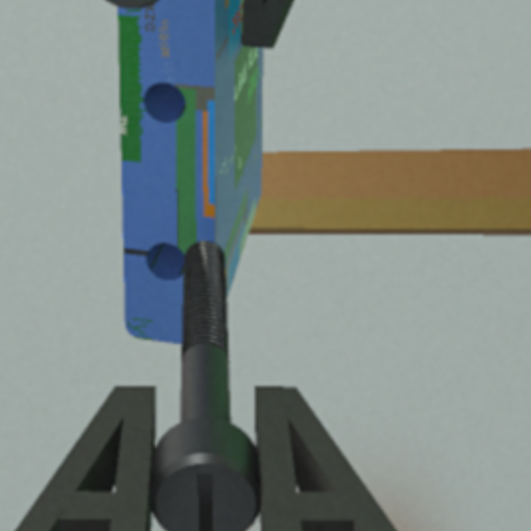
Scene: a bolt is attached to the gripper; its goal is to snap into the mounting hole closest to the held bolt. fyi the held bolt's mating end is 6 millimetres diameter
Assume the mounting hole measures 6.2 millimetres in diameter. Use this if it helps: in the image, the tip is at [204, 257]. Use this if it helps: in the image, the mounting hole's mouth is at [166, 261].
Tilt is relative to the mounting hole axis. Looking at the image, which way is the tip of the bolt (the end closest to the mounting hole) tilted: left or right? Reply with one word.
left

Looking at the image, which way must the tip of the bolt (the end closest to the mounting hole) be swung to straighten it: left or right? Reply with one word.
right

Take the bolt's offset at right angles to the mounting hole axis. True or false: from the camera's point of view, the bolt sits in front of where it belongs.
True

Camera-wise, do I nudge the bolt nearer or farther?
farther
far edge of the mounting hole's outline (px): [159, 278]
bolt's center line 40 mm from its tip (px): [205, 470]
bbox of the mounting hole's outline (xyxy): [146, 242, 186, 280]
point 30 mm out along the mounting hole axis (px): [107, 395]
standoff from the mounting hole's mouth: 4 mm
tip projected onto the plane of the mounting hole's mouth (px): [210, 243]
